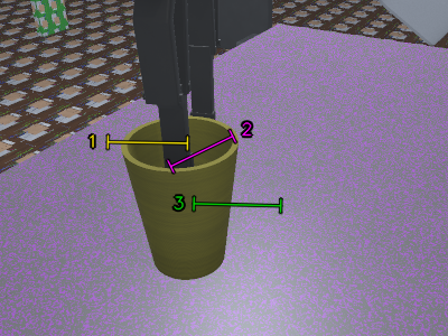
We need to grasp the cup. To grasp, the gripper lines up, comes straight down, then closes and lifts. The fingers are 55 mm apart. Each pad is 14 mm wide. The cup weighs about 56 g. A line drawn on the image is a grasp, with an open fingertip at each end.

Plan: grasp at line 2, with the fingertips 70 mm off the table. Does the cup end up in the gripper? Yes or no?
Yes
